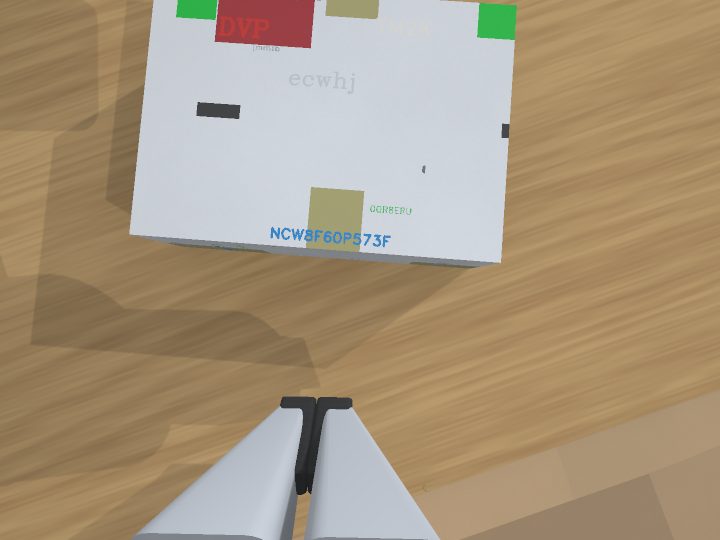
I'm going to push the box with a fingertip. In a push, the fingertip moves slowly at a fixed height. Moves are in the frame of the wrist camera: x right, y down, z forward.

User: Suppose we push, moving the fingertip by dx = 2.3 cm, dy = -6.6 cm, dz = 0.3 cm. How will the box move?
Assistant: It slides, and turns counterclockwise by about 20° (seen from above).
